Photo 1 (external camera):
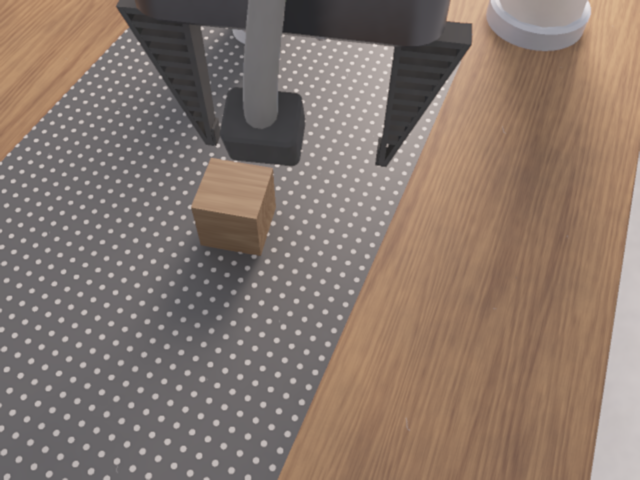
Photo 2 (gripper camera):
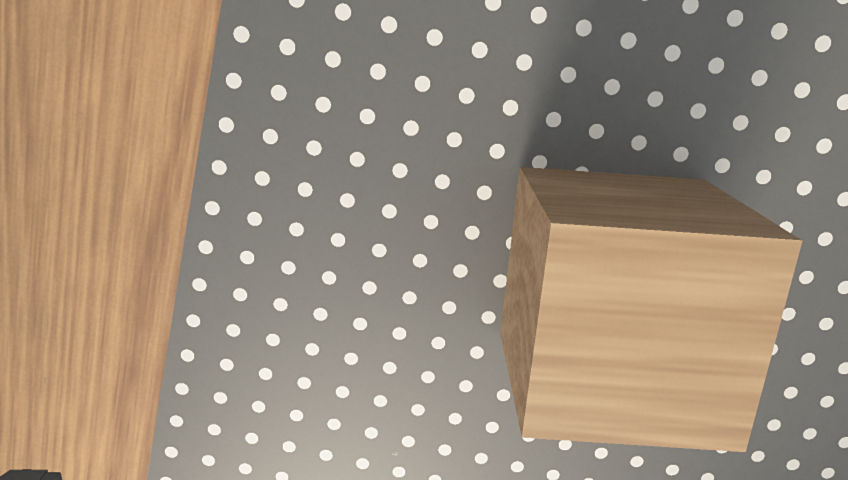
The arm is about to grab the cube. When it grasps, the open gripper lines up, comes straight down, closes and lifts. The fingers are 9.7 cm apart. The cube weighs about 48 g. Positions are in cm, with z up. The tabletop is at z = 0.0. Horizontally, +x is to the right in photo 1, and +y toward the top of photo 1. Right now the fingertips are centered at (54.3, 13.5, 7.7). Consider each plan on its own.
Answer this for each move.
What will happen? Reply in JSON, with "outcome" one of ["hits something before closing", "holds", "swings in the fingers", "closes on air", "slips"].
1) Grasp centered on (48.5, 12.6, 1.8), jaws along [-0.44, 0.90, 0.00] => {"outcome": "slips"}
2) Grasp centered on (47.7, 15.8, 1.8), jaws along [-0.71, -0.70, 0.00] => {"outcome": "slips"}
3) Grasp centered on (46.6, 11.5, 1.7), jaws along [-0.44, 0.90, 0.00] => {"outcome": "closes on air"}
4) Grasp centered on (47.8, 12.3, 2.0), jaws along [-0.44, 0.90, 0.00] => {"outcome": "slips"}
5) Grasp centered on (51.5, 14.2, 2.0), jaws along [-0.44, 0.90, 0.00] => {"outcome": "slips"}
